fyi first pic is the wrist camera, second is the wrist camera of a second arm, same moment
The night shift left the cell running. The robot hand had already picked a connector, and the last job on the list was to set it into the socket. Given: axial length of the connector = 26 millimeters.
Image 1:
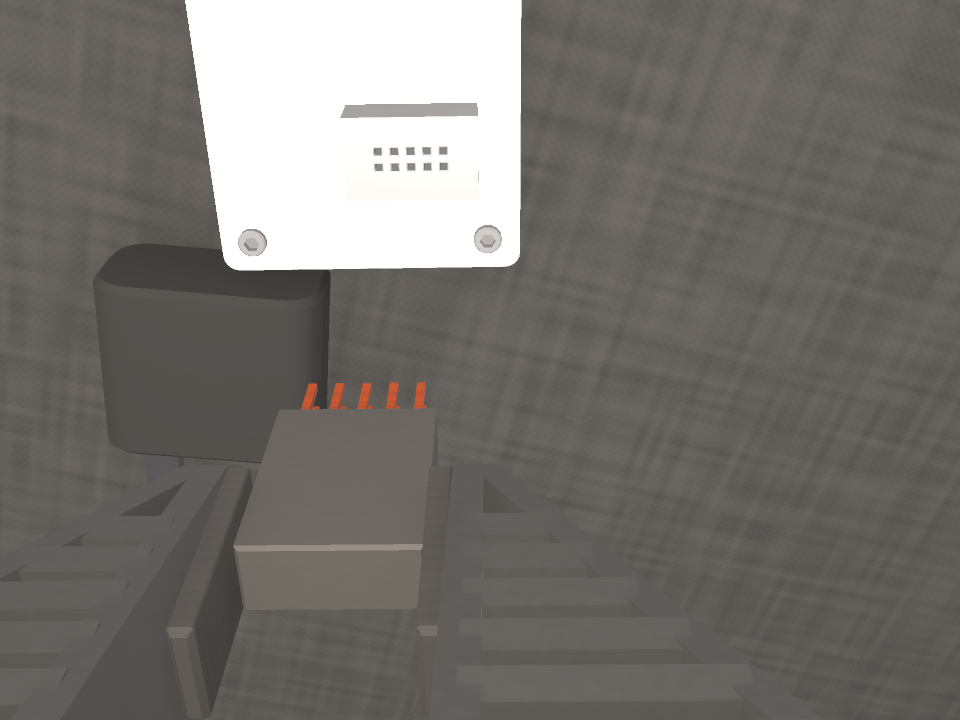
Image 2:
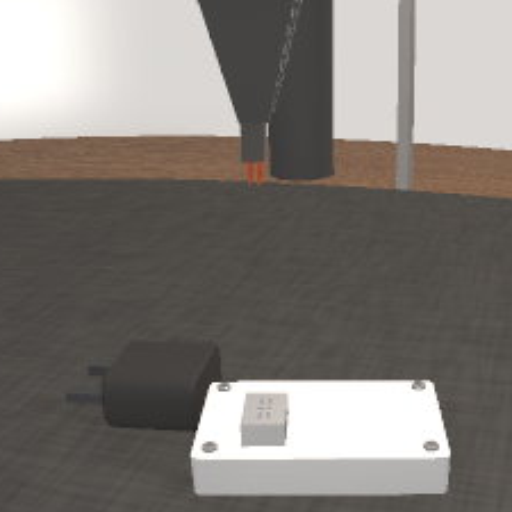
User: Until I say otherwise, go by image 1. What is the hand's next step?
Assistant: It's lined up and straight, so guide it straight in.
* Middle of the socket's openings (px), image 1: (410, 159)
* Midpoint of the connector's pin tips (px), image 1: (368, 397)
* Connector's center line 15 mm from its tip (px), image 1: (349, 492)
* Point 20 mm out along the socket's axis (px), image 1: (402, 205)
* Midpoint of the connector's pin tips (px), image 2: (255, 181)
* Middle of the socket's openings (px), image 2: (264, 408)
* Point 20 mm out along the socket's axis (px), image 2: (261, 349)
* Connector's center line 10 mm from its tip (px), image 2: (254, 145)
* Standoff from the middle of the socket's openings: 0.0714 m
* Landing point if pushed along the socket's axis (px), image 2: (265, 408)
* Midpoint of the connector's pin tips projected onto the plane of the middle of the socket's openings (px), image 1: (410, 158)
